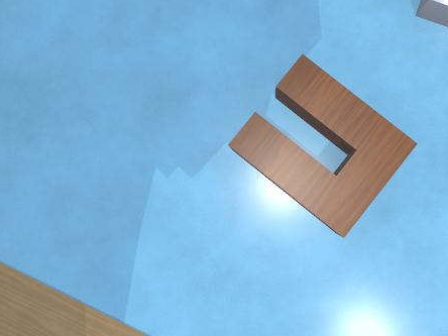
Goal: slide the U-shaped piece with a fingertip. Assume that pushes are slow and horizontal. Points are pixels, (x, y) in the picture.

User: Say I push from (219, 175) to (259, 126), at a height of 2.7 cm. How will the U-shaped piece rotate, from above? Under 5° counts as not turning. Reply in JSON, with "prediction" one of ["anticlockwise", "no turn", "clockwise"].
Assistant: {"prediction": "clockwise"}

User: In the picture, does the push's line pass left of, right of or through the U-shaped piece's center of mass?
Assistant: Left of it

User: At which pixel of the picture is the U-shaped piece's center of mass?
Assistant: (323, 150)

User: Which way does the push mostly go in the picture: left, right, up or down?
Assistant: up
